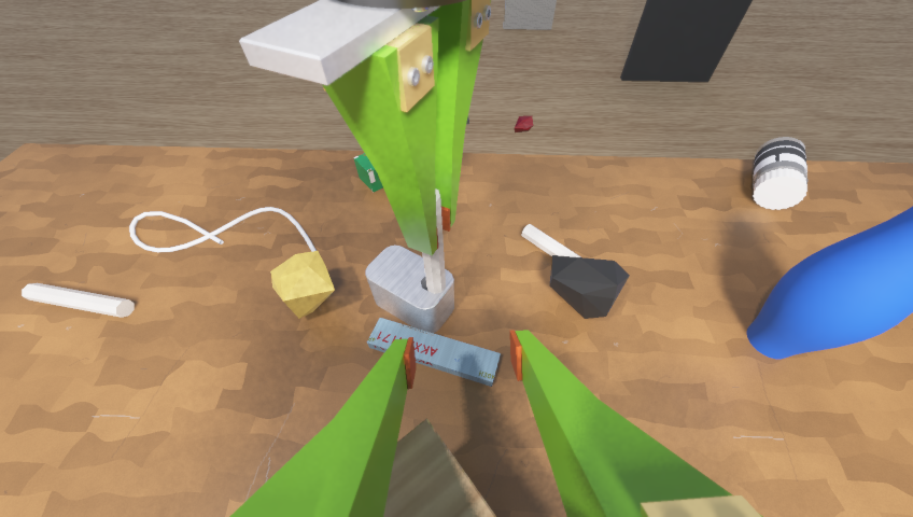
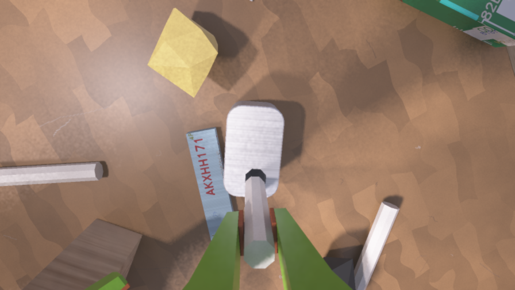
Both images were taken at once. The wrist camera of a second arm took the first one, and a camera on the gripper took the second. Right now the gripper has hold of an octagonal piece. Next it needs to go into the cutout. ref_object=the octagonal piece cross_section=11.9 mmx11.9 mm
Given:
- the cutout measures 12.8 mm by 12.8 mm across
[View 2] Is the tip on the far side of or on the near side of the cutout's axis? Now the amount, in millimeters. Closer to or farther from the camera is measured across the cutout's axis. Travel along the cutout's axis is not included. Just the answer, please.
4.4 mm to the far side

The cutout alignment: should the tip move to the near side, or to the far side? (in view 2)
Near side

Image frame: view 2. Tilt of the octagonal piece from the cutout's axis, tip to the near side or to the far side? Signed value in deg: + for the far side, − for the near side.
0
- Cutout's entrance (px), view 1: (430, 282)
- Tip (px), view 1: (436, 285)
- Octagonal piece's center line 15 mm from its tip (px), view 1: (434, 272)
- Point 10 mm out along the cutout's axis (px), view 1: (429, 273)
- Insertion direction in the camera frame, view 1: [0.00, 0.61, 0.79]
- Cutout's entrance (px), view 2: (255, 178)
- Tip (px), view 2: (254, 185)
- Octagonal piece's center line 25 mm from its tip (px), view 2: (255, 201)
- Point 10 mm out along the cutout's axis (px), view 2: (256, 184)
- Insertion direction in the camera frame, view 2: [-0.03, -0.22, 0.97]
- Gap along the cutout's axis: 0.2 mm
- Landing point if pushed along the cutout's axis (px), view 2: (254, 185)
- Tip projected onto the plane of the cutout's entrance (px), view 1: (436, 285)
